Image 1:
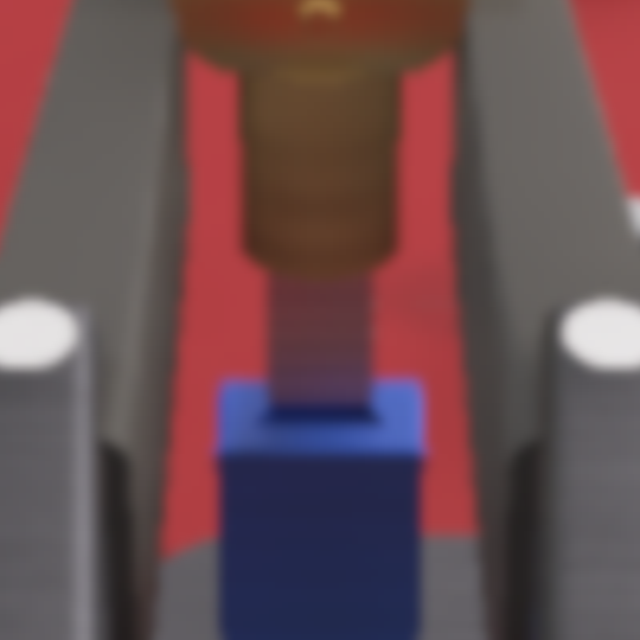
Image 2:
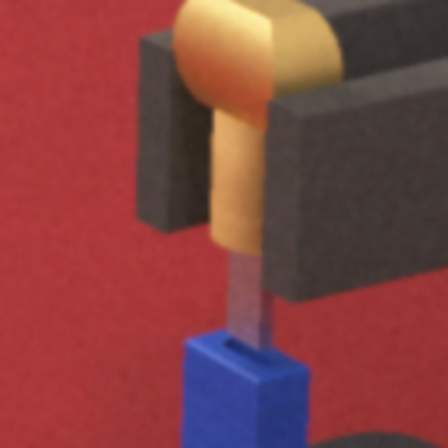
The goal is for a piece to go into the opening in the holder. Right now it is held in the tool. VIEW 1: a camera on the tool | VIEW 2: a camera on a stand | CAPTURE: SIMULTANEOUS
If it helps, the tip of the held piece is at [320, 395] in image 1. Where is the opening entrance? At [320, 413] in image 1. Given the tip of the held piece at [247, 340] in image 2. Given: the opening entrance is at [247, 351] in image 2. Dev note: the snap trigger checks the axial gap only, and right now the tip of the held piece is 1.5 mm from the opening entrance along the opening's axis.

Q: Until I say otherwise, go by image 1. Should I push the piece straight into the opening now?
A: Yes. It's lined up and straight, so push it straight in.
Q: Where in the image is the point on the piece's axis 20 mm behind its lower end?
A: [320, 147]
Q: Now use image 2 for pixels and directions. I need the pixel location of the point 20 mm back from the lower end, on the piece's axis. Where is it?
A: [252, 175]
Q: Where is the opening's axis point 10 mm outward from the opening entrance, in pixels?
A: [249, 270]
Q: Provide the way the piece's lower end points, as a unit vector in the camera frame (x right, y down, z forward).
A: [-0.03, 0.91, 0.40]
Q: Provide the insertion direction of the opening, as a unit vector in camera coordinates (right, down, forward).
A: [-0.03, 0.91, 0.40]
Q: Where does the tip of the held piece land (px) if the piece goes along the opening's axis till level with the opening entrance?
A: [247, 351]
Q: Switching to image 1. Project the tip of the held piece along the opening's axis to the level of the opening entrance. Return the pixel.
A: [320, 413]
